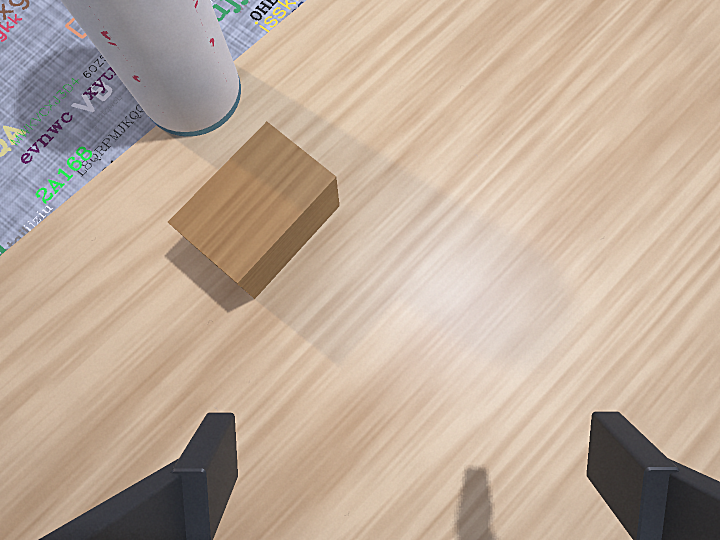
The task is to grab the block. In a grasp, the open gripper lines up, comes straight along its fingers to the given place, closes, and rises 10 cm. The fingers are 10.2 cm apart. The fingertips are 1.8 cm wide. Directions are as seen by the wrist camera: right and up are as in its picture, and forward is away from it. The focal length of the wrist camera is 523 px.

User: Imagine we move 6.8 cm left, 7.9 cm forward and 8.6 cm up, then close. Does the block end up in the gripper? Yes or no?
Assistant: No
